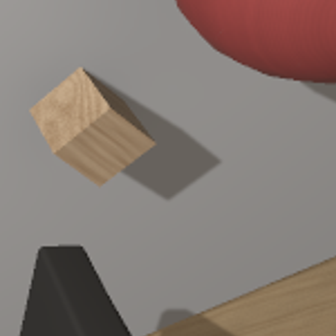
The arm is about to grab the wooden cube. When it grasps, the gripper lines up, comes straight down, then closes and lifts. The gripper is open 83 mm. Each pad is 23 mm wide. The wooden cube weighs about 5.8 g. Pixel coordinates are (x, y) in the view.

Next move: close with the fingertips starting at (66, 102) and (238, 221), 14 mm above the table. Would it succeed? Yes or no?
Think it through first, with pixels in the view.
Way in: clear.
The fingers overlap it by 7 mm from their tips.
Width at the pads: 20 mm
Once gripped, the pads press on it head-on.
Weight: about 5.8 g
Center of mass: (90, 126), 3 mm horizontally from the middle of where it's gripped
The pads can hold that.
Answer: Yes
